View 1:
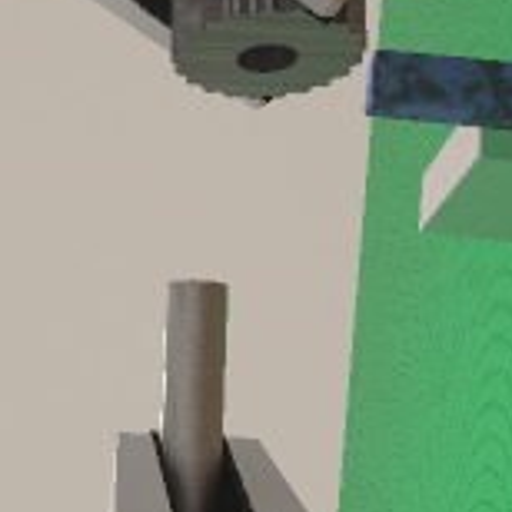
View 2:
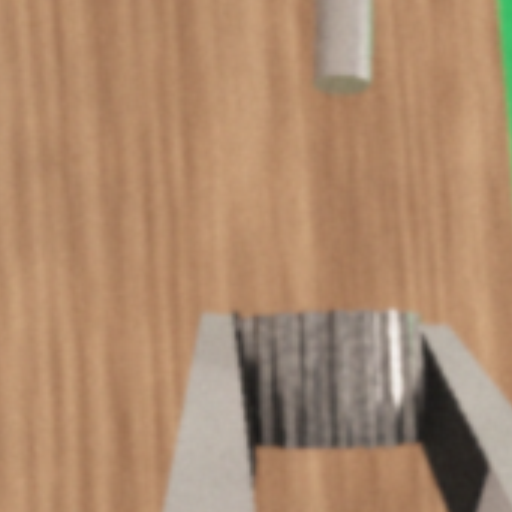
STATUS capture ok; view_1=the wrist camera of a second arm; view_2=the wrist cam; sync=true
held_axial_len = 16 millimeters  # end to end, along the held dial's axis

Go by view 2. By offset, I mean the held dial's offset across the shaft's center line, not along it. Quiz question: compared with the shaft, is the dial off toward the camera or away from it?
Away from it
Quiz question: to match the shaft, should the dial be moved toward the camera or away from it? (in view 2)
Toward it
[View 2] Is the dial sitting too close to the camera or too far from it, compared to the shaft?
Too far
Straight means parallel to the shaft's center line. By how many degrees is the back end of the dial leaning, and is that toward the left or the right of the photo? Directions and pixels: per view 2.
4°, toward the right.
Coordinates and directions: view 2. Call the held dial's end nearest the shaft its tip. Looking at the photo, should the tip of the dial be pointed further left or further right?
It should be pointed further right.
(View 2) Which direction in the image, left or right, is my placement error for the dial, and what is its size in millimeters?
Left, 1 mm
